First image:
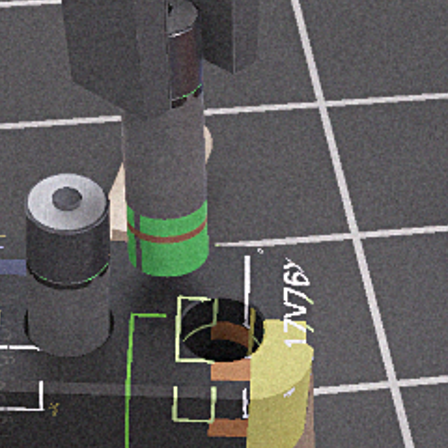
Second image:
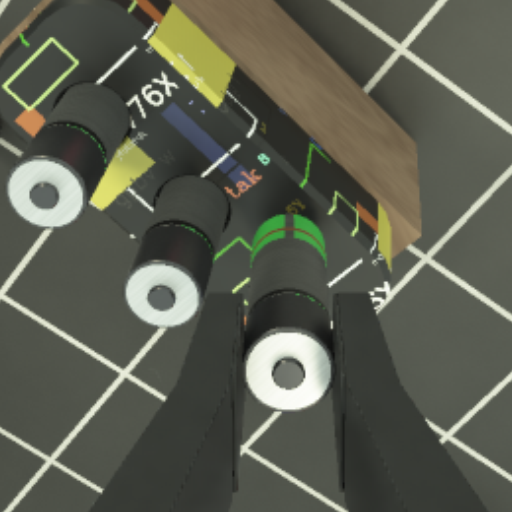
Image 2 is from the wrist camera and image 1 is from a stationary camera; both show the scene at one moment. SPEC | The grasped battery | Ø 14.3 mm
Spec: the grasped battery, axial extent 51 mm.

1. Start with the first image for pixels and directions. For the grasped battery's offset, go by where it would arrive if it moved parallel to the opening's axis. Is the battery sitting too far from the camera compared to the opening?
Yes
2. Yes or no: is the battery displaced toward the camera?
No
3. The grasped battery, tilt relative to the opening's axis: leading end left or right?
Right
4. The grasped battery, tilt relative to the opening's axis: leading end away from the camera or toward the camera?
Toward
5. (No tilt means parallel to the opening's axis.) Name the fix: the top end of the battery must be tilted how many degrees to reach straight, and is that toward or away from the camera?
10 degrees toward the camera
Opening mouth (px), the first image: [222, 328]
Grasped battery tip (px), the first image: [168, 254]
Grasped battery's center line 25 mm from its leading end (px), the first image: [163, 138]
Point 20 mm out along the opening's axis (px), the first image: [227, 252]
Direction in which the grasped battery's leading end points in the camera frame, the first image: [-0.01, 0.81, 0.58]
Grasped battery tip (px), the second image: [288, 247]
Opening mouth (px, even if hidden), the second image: [285, 294]
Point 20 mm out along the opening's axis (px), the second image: [276, 354]
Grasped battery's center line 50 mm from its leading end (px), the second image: [288, 371]
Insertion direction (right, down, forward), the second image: [0.09, -0.40, 0.91]
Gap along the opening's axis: 6 mm
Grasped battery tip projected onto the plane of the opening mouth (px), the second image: [291, 231]
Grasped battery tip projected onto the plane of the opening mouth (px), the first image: [167, 277]
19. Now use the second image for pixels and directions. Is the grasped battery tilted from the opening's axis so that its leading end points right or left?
Left
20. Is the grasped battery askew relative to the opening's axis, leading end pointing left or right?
Left
